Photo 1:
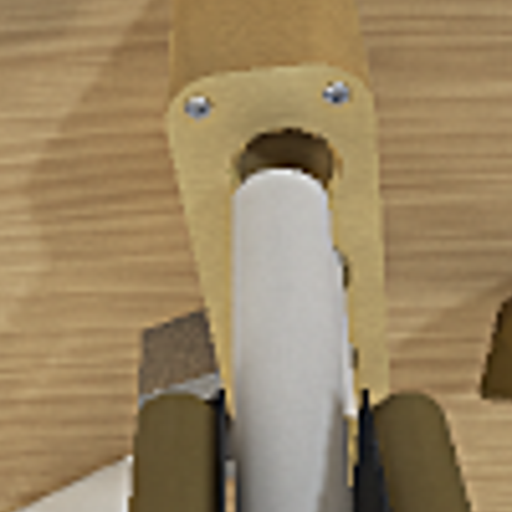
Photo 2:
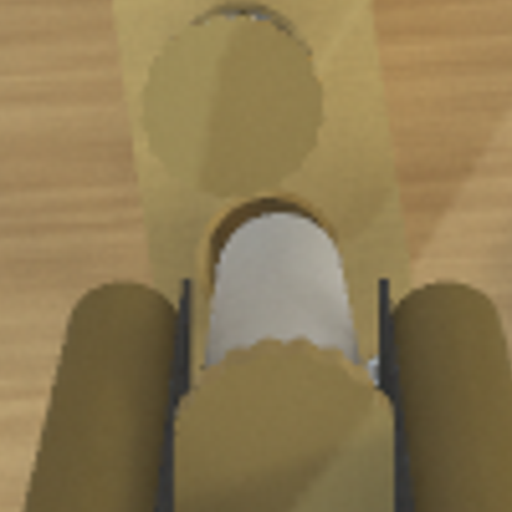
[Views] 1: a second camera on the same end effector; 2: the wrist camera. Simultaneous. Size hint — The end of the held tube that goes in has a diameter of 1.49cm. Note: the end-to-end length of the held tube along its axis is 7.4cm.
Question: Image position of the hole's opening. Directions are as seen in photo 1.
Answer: [286, 172]
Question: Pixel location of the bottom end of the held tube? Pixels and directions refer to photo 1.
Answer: [279, 201]
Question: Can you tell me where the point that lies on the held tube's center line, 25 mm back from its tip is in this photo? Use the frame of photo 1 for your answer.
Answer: [285, 320]
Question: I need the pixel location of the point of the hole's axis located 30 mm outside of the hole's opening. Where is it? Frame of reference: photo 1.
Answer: [295, 311]
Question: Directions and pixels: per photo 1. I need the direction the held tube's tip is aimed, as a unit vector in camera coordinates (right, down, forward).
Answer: [0.01, -0.81, 0.58]
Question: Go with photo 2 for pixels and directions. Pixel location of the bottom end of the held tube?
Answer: [279, 273]
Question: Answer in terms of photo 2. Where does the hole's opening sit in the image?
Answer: [269, 262]
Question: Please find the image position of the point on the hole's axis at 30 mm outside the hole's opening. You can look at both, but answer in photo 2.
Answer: [267, 316]
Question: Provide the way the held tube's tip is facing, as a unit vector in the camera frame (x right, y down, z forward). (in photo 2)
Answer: [-0.02, 0.02, 1.00]
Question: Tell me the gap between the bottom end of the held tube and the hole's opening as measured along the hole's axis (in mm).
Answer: 6.9
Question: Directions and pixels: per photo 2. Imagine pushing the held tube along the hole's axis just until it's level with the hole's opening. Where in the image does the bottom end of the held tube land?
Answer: [279, 262]
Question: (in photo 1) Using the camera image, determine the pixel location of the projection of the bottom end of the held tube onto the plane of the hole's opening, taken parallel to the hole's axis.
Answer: [278, 172]
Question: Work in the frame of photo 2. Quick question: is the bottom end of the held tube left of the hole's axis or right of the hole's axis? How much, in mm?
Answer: 1.3 mm right
